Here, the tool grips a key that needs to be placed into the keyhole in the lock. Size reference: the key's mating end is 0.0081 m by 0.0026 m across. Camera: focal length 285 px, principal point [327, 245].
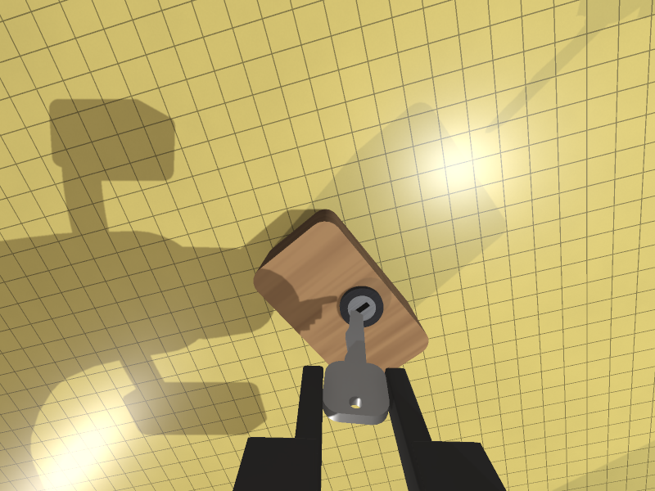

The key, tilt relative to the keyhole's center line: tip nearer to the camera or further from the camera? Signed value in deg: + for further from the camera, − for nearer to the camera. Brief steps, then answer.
Tip at [353, 312]
50 mm back along its center line: [355, 414]
If it were straight, that would be at [369, 403]
The difference has a component of 10.1 px further from the camera
At about 2.8 px/mm, that's 10.1 / 2.8 = 3.6 mm
Its back end leans asin(3.6 / 50) = 4° that way, so its tip points nearer to the camera
Answer: -4

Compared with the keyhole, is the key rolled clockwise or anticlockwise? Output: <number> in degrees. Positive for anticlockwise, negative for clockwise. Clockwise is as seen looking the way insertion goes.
-41

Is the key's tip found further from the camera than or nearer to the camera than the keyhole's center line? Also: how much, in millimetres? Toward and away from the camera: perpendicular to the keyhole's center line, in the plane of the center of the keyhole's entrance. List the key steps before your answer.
Tip at [353, 312], keyhole at [361, 308]
Gap along the axis ≈ 13.4 mm
Pushed straight in, it lands at [350, 299]
Its miss has a component of 11.3 px nearer to the camera
Scale that way ≈ 1.81 px/mm
Offset = 11.3 / 1.81 = 6.2 mm
Answer: nearer, 6.2 mm

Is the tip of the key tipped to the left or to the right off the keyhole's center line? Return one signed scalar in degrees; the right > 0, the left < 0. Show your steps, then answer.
Tip at [353, 312]
50 mm back along its center line: [355, 414]
If it were straight, that would be at [369, 403]
The difference has a component of 16.0 px to the left
At about 3.51 px/mm, that's 16.0 / 3.51 = 4.6 mm
Its back end leans asin(4.6 / 50) = 5° that way, so its tip points to the right
Answer: 5

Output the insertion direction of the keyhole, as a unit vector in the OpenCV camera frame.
[0.00, -0.28, 0.96]

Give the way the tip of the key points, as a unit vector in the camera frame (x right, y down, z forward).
[0.07, -0.37, 0.93]

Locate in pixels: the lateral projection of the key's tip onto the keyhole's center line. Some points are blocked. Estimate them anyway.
[365, 323]
